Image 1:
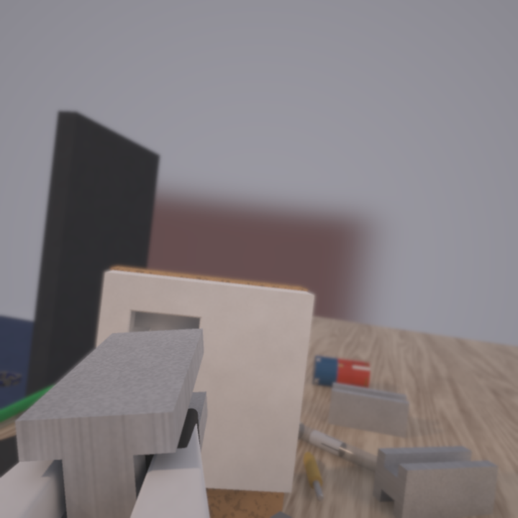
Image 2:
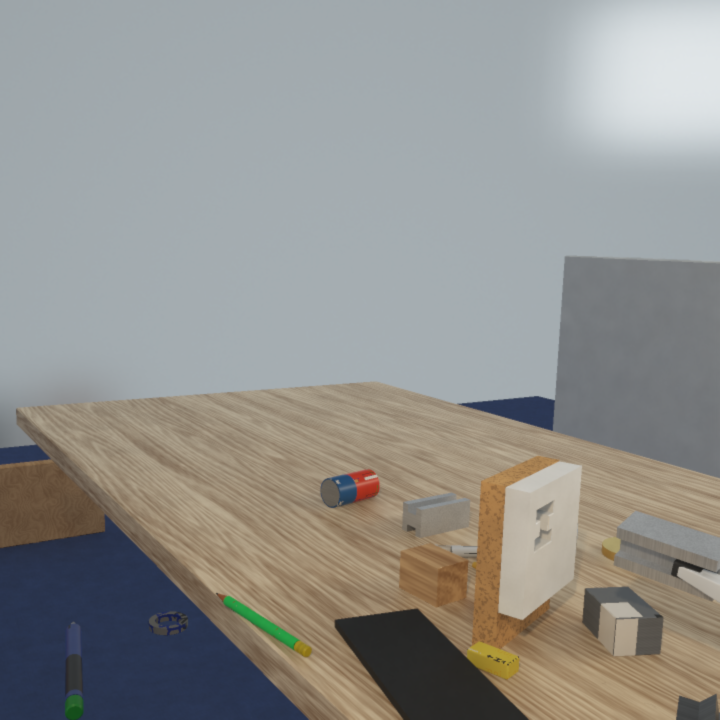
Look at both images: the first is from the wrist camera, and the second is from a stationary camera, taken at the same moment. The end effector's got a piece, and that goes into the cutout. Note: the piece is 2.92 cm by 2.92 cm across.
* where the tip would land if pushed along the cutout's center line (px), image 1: (171, 341)
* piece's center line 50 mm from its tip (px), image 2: (698, 563)
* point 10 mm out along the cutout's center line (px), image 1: (160, 353)
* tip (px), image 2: (624, 537)
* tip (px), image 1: (160, 374)
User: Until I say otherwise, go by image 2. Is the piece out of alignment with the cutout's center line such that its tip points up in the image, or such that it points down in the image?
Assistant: up
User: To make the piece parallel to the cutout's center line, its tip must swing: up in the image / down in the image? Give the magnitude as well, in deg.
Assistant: down, 5.9 degrees
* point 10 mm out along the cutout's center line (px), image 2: (557, 529)
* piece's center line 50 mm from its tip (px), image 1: (121, 450)
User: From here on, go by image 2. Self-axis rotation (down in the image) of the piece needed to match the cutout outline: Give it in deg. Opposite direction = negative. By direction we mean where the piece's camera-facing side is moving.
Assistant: -9.7
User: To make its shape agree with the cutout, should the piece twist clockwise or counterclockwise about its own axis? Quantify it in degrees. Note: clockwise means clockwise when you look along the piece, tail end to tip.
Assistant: clockwise, 9.7 degrees
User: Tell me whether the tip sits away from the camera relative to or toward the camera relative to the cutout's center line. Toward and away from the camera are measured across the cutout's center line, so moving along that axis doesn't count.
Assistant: away
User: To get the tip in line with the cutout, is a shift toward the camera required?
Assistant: yes
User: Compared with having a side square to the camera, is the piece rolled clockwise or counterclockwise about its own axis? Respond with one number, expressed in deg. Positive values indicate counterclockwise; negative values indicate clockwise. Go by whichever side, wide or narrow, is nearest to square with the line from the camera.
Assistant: +30.9
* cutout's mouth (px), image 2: (544, 526)
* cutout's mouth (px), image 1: (162, 348)
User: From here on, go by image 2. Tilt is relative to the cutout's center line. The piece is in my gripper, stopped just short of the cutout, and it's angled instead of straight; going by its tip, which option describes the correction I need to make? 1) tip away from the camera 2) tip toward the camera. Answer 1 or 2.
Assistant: 2
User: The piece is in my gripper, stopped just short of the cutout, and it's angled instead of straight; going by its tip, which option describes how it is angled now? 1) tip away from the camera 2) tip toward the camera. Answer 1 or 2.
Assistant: 1
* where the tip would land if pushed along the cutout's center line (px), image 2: (547, 519)
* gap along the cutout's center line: 56.3 mm
